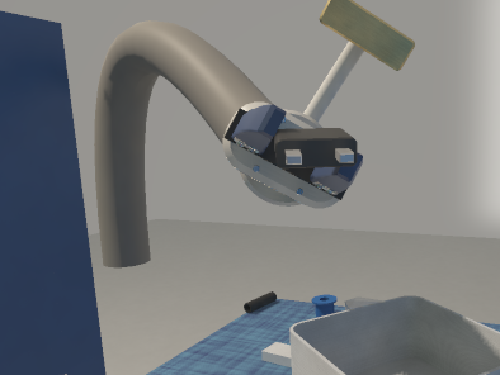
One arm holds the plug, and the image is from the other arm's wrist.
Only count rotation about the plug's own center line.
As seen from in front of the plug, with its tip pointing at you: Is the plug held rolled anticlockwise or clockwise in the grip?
anticlockwise

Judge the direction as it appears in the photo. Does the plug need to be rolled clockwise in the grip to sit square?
yes

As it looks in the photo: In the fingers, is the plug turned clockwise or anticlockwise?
anticlockwise

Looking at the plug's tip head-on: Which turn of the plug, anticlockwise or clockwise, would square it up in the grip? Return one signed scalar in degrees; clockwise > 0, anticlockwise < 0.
31
